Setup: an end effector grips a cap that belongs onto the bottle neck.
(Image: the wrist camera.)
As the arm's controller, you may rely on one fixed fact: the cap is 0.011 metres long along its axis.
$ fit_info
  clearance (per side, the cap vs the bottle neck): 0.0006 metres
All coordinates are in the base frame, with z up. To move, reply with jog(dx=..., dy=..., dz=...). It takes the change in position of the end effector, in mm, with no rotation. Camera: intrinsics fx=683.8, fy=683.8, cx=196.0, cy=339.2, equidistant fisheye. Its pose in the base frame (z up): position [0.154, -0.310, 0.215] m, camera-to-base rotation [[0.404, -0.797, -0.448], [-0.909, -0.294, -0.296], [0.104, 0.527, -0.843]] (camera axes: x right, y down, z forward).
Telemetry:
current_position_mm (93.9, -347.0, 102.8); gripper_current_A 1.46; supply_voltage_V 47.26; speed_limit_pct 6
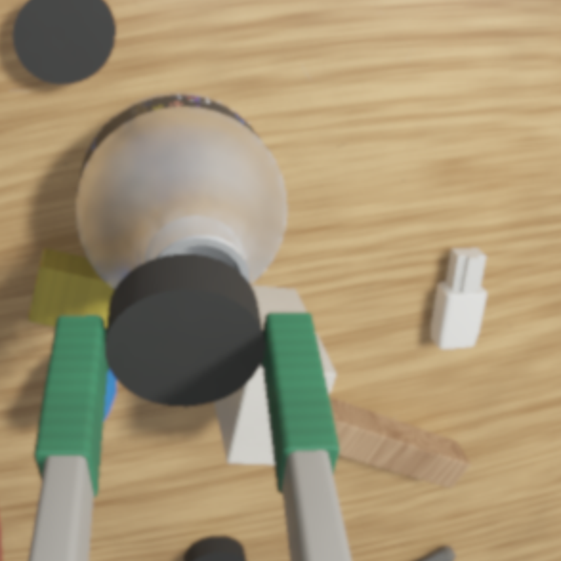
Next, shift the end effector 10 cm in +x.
jog(dx=100.0, dy=0.0, dz=0.0)
